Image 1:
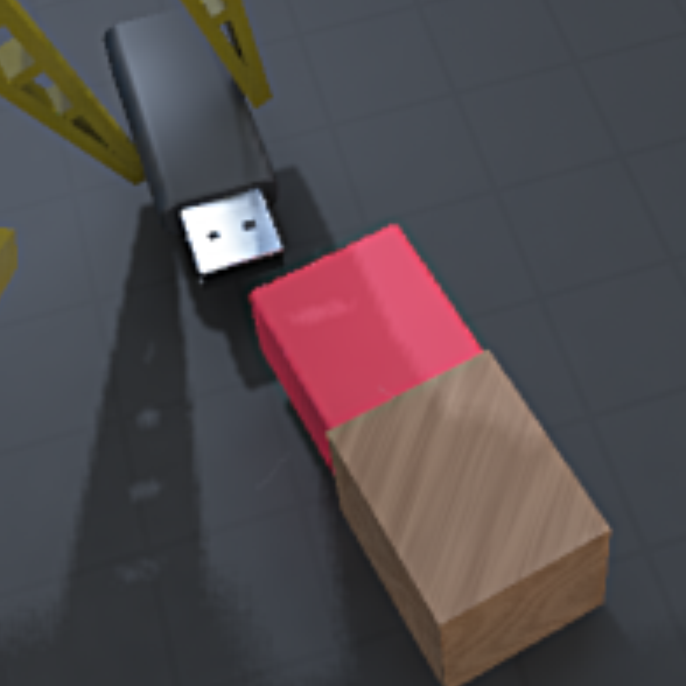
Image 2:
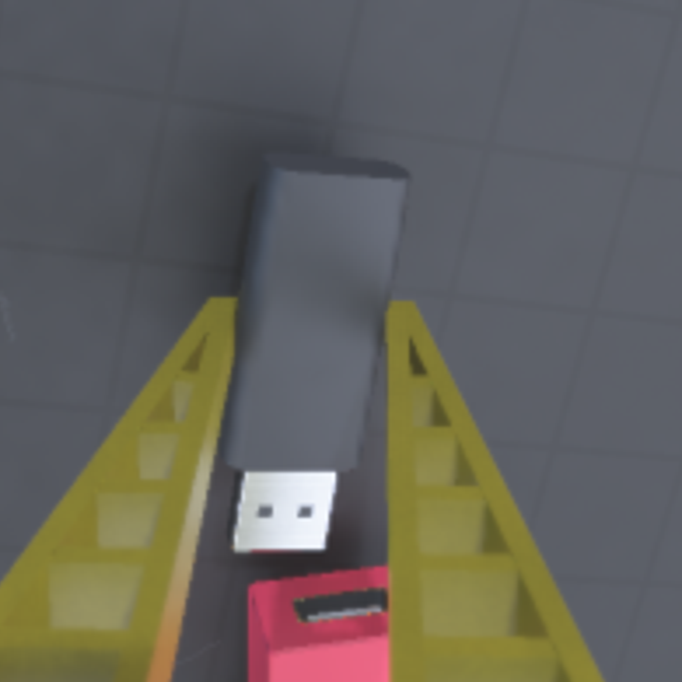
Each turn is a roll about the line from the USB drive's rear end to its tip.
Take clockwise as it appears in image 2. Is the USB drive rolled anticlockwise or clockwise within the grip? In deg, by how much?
Anticlockwise, 17.4 degrees

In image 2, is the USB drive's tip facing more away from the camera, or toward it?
Away

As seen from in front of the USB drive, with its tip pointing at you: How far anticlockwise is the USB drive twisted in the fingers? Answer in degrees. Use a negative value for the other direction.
-17.4
